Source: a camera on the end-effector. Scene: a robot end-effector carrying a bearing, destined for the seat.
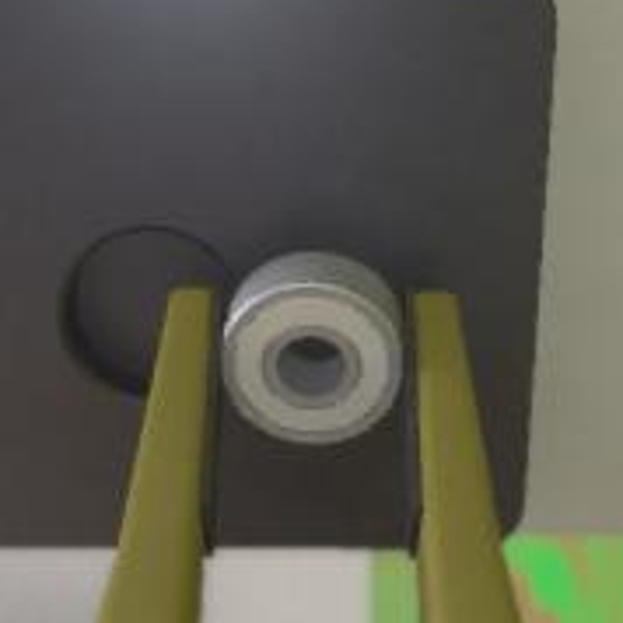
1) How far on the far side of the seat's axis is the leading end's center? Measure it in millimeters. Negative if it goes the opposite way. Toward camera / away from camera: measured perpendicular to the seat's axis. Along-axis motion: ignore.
-4.4
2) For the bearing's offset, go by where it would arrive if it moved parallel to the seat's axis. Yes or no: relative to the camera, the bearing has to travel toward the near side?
No
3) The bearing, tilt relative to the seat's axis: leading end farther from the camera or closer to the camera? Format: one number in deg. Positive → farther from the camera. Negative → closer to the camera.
-13
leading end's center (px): (315, 332)
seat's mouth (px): (152, 319)
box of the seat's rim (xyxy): [64, 233, 240, 401]
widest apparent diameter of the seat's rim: 178 px
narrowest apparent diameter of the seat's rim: 166 px
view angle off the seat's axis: 17°
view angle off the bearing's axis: 29°
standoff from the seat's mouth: 6.6 mm
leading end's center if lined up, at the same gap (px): (144, 336)
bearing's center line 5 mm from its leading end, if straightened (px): (315, 346)
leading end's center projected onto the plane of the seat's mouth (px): (315, 314)
